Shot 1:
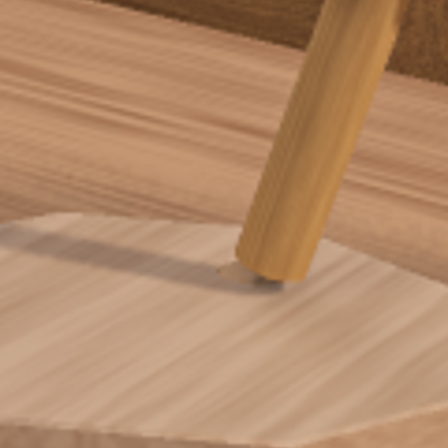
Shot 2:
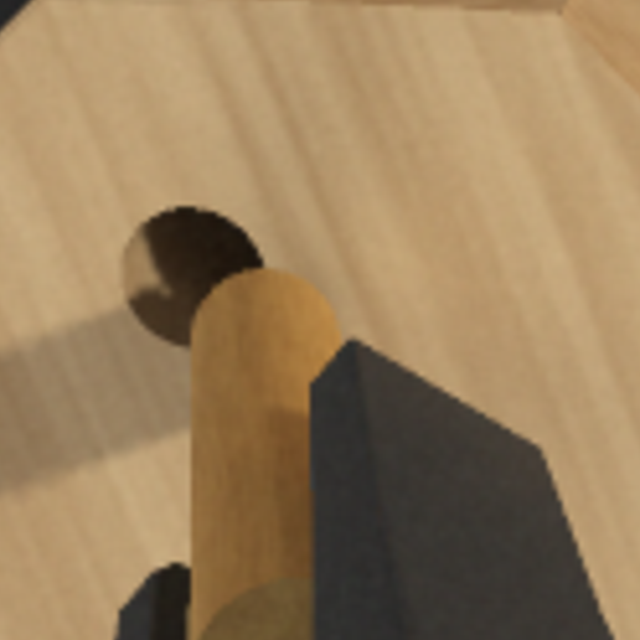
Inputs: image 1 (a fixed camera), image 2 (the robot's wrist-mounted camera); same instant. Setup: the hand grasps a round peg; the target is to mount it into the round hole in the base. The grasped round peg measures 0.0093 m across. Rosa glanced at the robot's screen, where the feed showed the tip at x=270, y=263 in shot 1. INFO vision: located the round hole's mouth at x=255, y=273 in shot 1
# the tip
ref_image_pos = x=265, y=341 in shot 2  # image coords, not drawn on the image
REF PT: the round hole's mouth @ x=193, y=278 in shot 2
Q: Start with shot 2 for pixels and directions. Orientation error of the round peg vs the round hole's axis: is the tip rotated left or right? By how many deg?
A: 13 degrees left

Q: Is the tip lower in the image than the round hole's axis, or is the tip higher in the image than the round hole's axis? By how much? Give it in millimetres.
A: 2.6 mm lower

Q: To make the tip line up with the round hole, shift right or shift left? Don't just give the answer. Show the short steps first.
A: Tip at x=265, y=341, round hole at x=193, y=278
Gap along the axis ≈ 3.1 mm
Pushed straight in, it lands at x=275, y=324
Its miss has a component of 83.3 px right
Scale that way ≈ 15.42 px/mm
Offset = 83.3 / 15.42 = 5.4 mm
Final answer: left

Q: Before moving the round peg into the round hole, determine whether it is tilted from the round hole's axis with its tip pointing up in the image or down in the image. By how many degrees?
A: 7 degrees down
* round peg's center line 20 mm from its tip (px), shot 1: x=324, y=117
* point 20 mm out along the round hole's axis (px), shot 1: x=267, y=117
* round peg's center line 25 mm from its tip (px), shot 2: x=276, y=453
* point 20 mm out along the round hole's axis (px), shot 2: x=111, y=394
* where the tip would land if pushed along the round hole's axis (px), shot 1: x=268, y=288

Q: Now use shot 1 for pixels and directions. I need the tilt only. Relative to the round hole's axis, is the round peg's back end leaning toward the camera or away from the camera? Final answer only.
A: toward

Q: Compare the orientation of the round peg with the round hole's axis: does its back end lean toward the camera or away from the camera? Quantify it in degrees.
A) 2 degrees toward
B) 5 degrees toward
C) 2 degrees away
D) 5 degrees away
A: B
